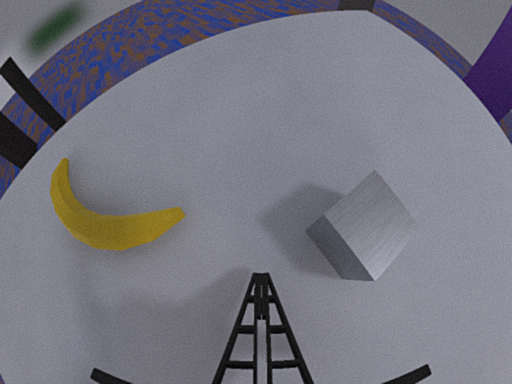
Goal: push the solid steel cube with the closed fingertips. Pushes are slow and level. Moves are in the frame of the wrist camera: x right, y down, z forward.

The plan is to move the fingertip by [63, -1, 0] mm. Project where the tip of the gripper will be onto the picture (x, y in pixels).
[361, 267]

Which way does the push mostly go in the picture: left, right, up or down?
right

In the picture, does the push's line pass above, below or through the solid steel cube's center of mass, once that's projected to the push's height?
Below it

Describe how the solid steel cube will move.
It slides, and turns counterclockwise by about 25° (seen from above).
